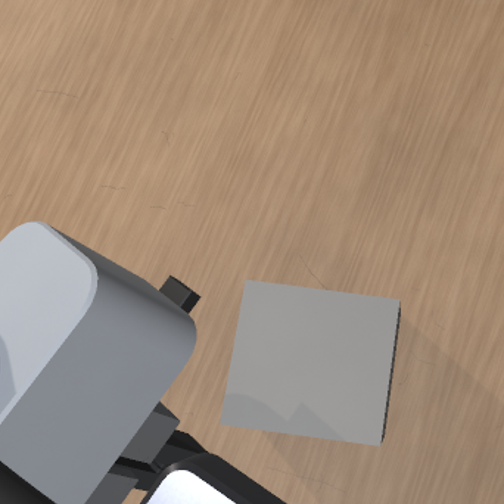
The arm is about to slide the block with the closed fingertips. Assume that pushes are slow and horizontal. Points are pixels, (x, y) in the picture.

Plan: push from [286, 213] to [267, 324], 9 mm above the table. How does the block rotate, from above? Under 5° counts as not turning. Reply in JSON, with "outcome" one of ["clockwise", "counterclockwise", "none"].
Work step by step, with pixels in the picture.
In the picture, it goes mostly down.
The center of mass is at [320, 363]. Projected to the push's height, it's at [325, 365].
The push's line passes left of the center of mass.
Pushing down, left of the center of mass, turns it counterclockwise.
Answer: {"outcome": "counterclockwise"}
